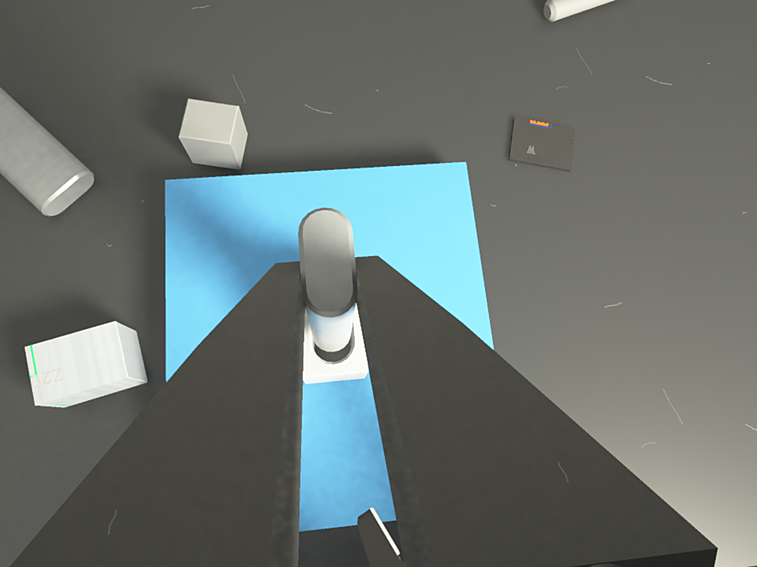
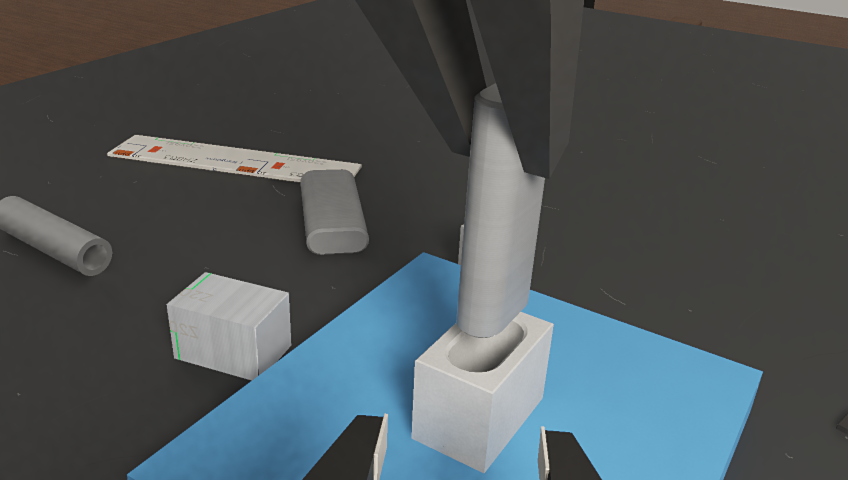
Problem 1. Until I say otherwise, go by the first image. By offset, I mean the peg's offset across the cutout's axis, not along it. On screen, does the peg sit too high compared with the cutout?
Yes
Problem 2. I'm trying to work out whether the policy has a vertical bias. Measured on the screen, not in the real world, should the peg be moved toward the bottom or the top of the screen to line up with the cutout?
Bottom
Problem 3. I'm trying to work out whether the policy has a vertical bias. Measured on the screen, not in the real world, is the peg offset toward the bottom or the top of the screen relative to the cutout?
Top
